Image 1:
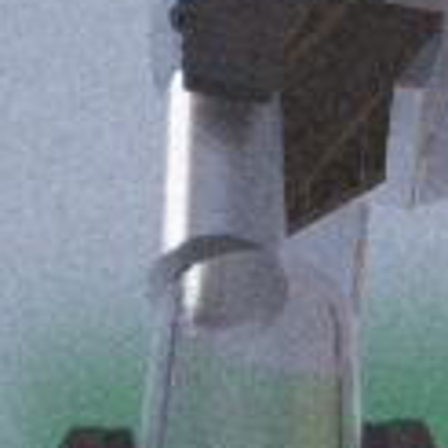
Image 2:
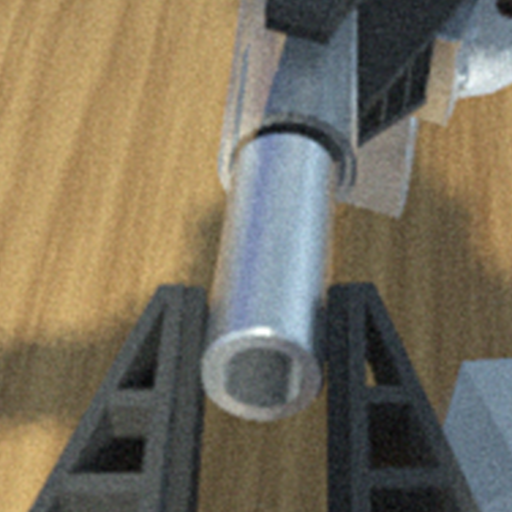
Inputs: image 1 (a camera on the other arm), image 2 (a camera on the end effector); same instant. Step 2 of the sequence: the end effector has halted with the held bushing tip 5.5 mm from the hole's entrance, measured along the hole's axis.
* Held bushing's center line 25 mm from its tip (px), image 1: (221, 133)
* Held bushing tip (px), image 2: (284, 176)
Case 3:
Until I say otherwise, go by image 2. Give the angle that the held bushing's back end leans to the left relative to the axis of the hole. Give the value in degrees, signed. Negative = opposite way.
1
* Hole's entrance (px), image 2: (287, 168)
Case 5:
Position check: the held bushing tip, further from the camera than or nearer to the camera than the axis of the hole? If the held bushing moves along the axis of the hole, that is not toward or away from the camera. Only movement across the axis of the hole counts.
Nearer
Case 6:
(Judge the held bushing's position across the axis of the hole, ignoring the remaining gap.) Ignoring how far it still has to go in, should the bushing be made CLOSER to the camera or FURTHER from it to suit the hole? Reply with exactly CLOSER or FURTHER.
FURTHER
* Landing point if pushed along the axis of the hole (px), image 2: (286, 145)
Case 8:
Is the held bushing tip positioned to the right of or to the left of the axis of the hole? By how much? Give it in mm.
0 mm
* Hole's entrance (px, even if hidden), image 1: (256, 335)
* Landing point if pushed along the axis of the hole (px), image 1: (214, 332)
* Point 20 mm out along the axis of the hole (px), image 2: (279, 292)
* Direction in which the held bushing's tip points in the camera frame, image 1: [0.08, 0.46, -0.88]
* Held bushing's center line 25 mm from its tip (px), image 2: (266, 339)
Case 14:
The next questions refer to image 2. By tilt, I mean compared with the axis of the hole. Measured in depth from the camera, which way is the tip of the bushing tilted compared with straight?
Away from the camera
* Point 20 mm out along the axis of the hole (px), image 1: (262, 200)
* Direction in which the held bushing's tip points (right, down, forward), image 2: [0.00, -0.50, 0.86]
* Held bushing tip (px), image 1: (217, 291)
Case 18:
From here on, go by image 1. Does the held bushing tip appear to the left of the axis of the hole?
Yes
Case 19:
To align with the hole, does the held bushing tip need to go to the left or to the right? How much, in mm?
Right, 3 mm
